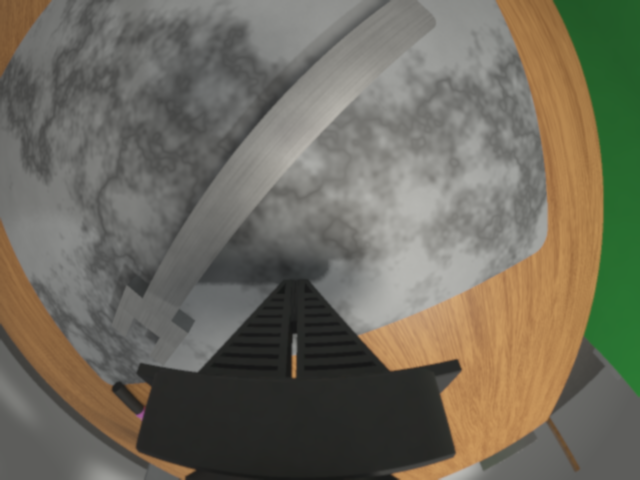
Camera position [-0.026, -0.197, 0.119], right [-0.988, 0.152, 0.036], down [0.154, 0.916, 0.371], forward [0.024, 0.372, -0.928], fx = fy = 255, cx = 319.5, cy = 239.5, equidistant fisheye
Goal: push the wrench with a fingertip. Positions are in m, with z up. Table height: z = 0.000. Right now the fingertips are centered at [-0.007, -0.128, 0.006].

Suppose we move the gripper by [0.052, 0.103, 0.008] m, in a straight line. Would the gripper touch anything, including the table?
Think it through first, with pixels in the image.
Path of the gripper's tip: [296, 286] to [257, 408]
Height above the table: 0.006 m to 0.014 m
Nothing is in the way.
Answer: No

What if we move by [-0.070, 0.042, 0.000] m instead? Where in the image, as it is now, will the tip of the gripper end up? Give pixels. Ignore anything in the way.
[421, 323]

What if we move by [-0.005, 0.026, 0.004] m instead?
[314, 326]

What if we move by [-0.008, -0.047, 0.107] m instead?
[224, 472]

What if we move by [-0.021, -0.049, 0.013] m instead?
[323, 191]
